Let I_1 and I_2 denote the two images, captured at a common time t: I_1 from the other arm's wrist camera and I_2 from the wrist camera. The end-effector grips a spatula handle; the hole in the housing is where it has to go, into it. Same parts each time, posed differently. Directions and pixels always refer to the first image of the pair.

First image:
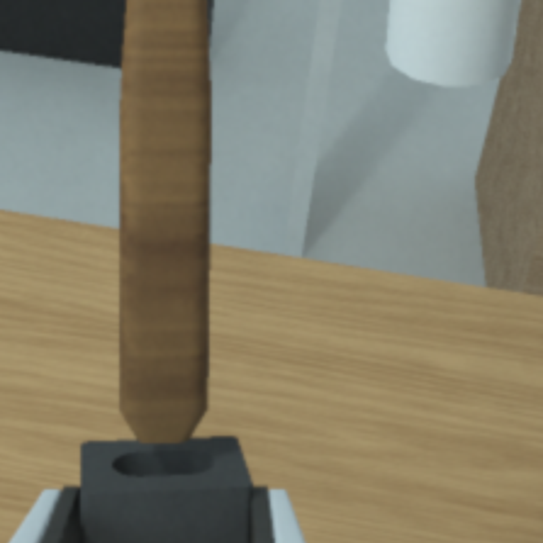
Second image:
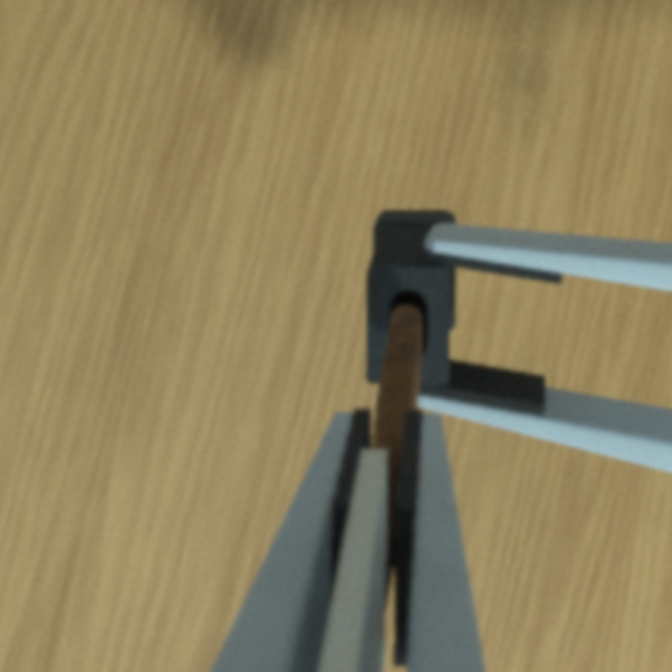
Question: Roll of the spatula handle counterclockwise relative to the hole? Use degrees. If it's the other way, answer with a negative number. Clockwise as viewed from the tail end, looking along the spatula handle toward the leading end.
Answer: 0
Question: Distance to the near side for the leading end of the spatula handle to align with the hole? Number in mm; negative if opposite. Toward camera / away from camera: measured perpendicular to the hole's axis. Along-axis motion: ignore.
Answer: 0
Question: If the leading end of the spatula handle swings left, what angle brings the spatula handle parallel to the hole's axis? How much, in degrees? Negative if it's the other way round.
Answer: 0
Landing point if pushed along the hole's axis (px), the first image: (163,463)
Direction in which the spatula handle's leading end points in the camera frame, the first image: [-0.01, 1.00, 0.10]
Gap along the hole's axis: 3 mm

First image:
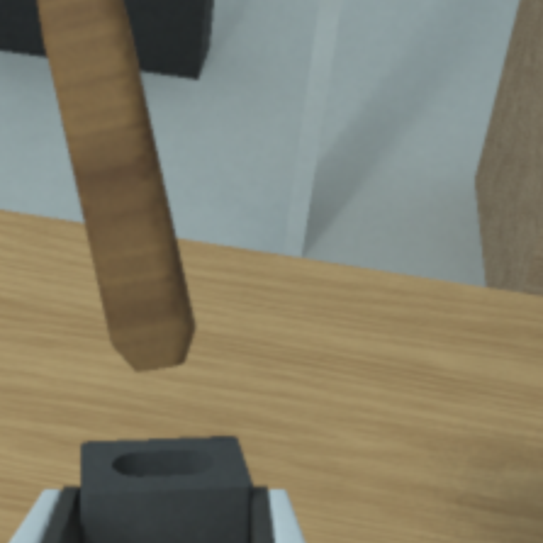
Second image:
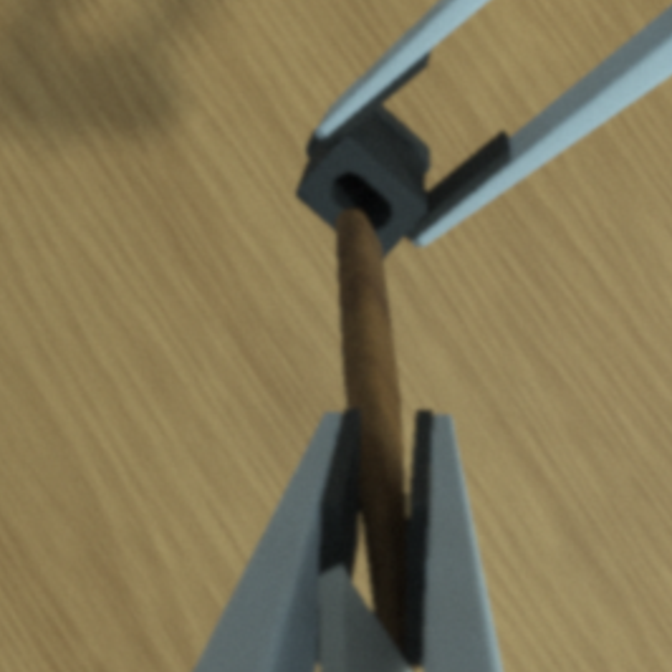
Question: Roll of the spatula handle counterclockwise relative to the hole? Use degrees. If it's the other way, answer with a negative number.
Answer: -21
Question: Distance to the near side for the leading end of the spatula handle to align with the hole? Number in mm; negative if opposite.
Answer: 1
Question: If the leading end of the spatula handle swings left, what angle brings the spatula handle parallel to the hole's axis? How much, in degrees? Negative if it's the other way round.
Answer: 13
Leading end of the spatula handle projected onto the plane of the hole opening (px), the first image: (159,460)
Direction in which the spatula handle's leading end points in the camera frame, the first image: [0.21, 0.98, 0.02]
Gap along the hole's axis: 13 mm

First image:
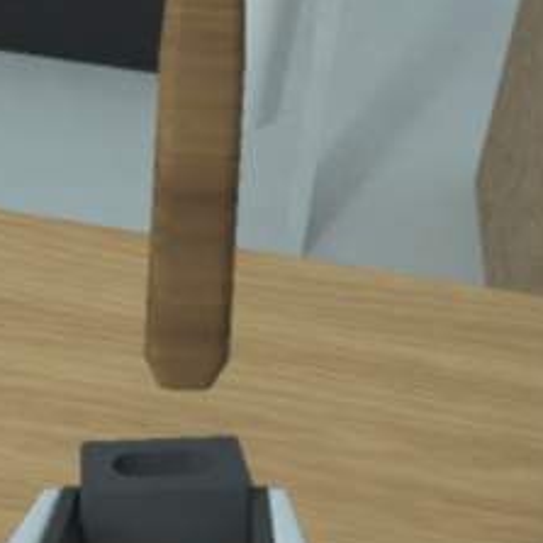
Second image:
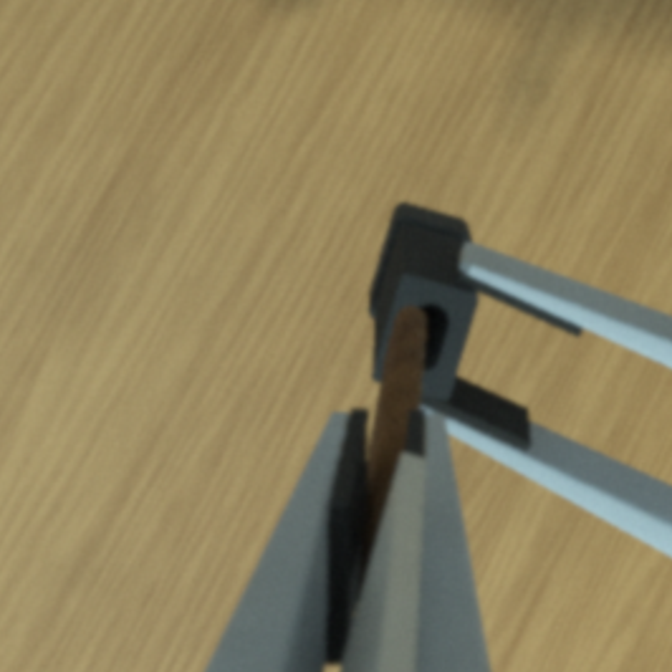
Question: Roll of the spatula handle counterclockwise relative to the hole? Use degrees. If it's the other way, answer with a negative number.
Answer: 1
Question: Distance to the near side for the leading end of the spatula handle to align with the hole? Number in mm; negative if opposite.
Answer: 5
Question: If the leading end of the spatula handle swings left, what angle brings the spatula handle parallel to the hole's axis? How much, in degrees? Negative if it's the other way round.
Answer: -3
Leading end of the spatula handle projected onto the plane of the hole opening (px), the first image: (184,446)
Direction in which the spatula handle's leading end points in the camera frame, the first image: [-0.05, 1.00, 0.02]
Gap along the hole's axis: 8 mm
